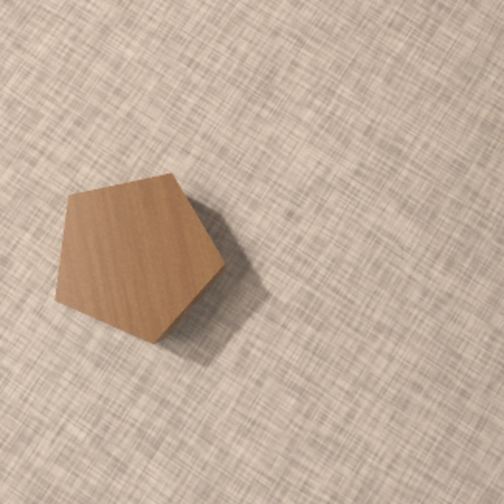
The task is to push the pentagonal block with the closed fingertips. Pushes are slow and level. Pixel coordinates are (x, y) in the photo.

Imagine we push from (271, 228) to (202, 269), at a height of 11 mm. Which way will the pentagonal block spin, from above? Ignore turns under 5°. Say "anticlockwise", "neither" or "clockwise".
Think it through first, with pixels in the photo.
In the photo, it goes mostly left.
The center of mass is at (141, 258).
The push's line passes below the center of mass.
Pushing left, below the center of mass, turns it clockwise.
Answer: clockwise
